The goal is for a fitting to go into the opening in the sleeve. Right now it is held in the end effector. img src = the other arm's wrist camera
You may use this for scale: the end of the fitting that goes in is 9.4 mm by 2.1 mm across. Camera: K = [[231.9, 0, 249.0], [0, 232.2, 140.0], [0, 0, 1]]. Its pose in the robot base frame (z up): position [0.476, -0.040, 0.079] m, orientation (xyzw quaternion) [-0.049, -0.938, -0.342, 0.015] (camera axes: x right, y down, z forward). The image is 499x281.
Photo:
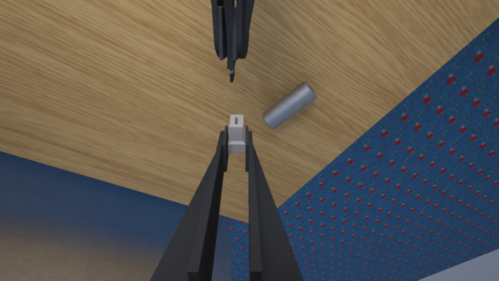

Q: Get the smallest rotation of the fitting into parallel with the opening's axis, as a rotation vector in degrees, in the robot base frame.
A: [16, -2, 0]
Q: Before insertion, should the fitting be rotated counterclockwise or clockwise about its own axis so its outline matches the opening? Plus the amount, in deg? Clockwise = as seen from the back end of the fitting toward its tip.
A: Can't tell exactly from this view: somewhere between 6° clockwise and 26° counterclockwise. I'd look again from closer, or from another side.
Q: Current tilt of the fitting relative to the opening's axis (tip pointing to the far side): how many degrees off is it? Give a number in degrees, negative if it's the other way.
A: 16
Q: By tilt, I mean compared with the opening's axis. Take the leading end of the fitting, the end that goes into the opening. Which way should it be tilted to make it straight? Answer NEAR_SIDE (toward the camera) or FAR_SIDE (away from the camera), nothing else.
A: NEAR_SIDE
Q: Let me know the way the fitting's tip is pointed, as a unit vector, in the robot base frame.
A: [0.10, 0.97, -0.23]
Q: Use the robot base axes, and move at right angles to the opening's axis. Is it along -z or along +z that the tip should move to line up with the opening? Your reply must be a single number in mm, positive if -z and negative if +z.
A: 0.4
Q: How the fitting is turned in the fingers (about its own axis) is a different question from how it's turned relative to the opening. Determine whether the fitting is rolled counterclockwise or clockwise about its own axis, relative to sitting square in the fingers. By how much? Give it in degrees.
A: Hard to tell from this view: probably between 10° clockwise and 22° counterclockwise. A closer look or another angle would help.
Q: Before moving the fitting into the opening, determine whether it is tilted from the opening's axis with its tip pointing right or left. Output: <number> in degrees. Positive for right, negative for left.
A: 0
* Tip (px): (232, 78)
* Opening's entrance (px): (236, 120)
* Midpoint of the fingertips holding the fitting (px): (232, 57)
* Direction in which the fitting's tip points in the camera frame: [-0.03, 0.60, 0.80]
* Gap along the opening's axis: 32.1 mm
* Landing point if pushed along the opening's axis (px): (233, 121)
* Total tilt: 16°
